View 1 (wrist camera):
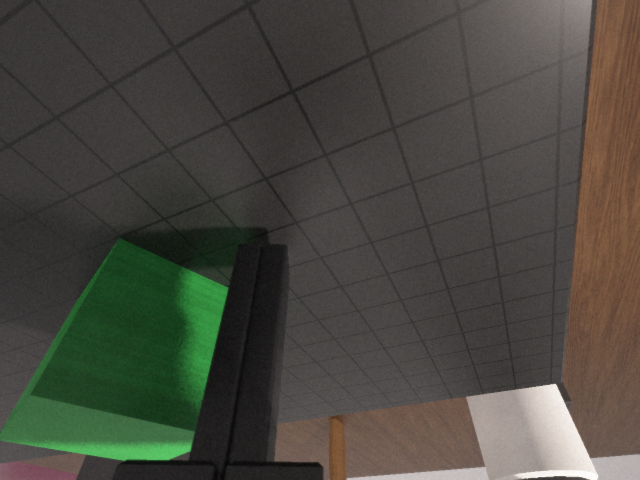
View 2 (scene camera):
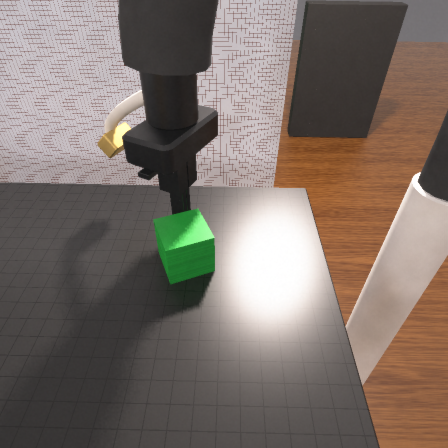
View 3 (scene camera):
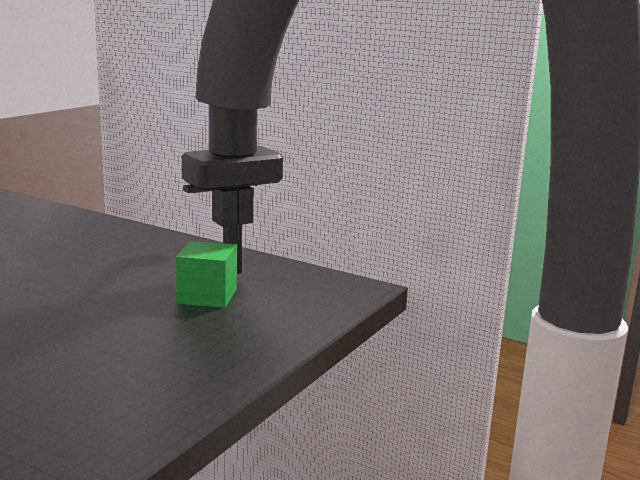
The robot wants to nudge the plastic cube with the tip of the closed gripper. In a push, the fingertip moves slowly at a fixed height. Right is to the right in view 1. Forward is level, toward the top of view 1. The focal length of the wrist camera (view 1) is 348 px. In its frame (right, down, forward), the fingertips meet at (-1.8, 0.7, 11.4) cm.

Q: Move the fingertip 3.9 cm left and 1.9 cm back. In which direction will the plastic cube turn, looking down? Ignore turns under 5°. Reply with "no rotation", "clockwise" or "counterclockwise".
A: counterclockwise
